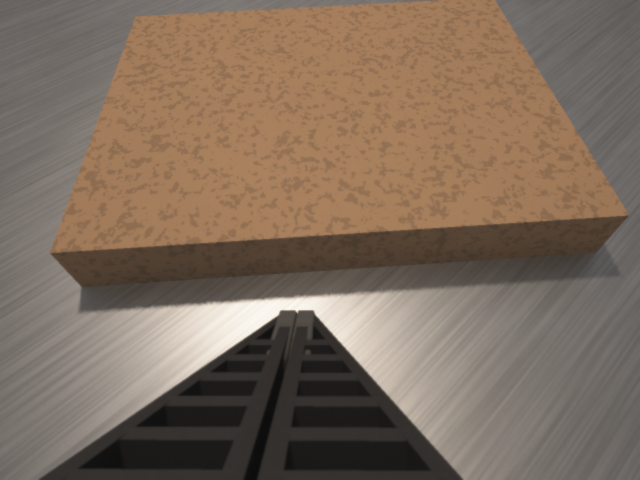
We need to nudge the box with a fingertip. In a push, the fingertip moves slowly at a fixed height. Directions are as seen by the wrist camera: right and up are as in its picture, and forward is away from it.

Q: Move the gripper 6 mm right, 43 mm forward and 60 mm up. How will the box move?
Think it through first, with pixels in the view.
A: The push goes from (297, 335) to (317, 167).
In the view, it goes mostly up.
The center of mass is at (326, 114). Projected to the push's height, it's at (326, 107).
The push's line passes through the center of mass.
Pushing up, through the center of mass, slides it with almost no turn.
Answer: It slides along with almost no turn.
